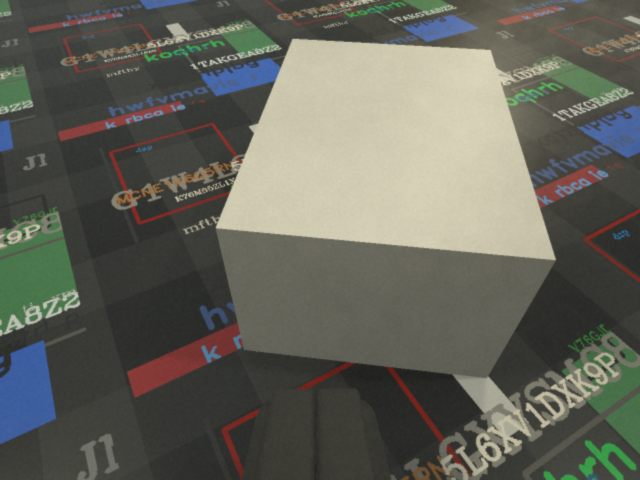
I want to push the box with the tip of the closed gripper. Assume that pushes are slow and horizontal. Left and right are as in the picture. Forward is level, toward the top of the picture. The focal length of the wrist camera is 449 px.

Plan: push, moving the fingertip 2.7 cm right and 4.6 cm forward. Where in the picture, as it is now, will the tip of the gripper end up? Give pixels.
(412, 275)

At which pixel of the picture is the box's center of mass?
(377, 187)

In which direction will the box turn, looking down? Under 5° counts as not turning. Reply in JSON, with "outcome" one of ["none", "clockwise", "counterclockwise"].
{"outcome": "counterclockwise"}
